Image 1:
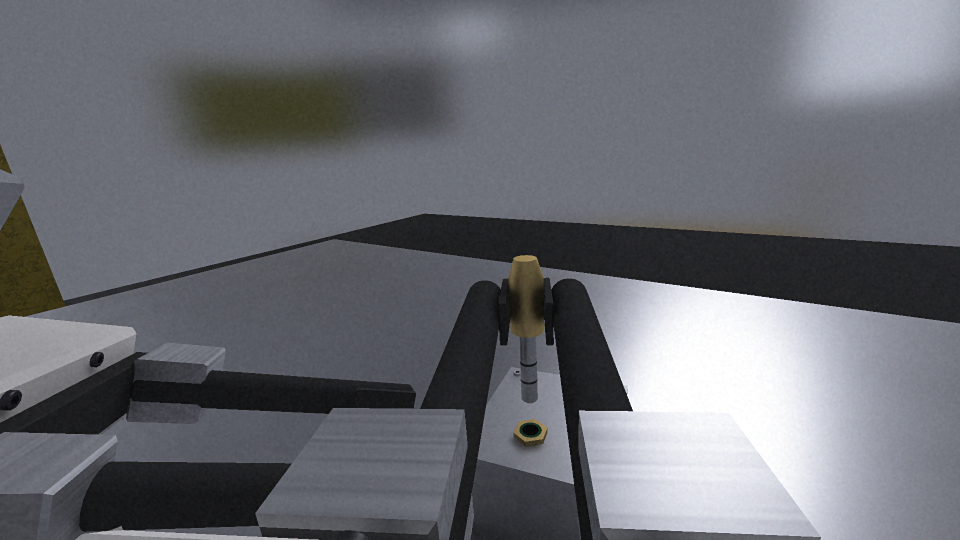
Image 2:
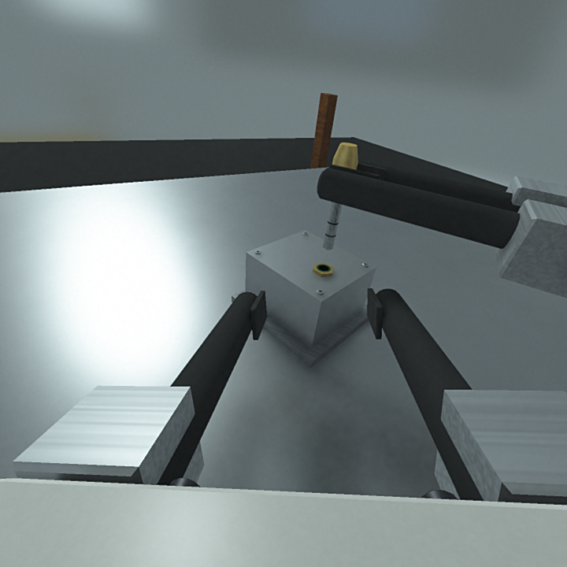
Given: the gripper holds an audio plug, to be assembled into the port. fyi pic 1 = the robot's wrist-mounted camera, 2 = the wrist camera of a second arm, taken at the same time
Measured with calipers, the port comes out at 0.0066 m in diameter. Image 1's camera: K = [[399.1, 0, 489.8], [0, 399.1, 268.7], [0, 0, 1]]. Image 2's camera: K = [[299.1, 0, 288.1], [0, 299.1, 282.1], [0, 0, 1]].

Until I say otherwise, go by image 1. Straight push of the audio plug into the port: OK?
Yes. It's lined up and straight, so slide it straight in.
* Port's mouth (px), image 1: (530, 429)
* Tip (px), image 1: (529, 400)
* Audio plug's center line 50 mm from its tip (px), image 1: (525, 278)
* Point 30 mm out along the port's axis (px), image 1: (528, 363)
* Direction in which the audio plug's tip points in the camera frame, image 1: [0.06, 0.95, 0.30]
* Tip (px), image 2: (327, 248)
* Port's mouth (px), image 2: (323, 268)
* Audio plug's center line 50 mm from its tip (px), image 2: (345, 160)
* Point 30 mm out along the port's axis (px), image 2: (332, 223)
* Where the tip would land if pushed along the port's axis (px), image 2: (323, 268)
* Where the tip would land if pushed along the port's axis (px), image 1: (530, 429)
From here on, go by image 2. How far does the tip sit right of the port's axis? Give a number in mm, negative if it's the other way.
+0.1
